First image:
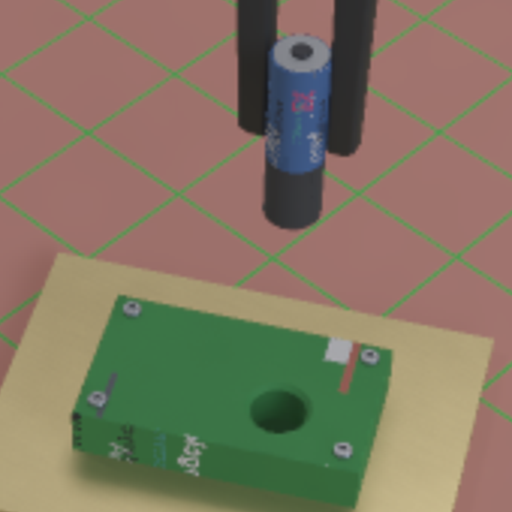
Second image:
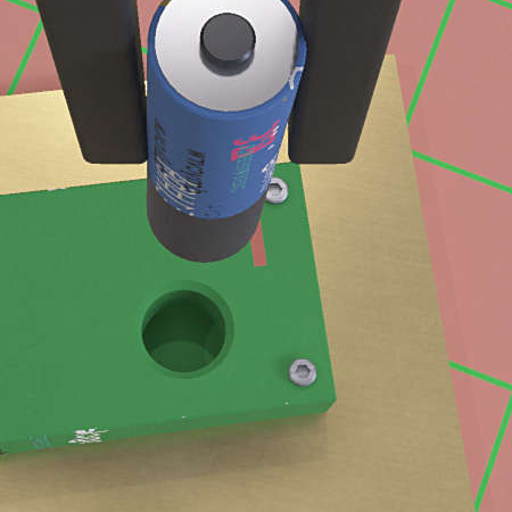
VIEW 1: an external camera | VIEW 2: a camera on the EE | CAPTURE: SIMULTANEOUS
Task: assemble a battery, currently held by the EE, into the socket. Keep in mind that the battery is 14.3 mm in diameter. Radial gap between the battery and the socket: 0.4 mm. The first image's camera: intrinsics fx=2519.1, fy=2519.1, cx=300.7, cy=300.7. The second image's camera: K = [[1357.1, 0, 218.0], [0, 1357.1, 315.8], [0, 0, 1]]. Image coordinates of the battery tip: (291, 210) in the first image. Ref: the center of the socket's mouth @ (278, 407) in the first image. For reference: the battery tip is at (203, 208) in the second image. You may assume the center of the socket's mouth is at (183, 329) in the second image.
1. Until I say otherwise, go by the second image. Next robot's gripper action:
It's lined up and straight, so slide it straight in.
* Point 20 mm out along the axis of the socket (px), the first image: (281, 356)
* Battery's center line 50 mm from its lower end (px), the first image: (301, 53)
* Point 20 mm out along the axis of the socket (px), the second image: (187, 303)
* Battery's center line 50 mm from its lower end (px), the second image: (227, 43)
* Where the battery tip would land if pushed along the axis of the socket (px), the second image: (186, 329)
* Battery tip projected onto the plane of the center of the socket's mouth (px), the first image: (279, 408)
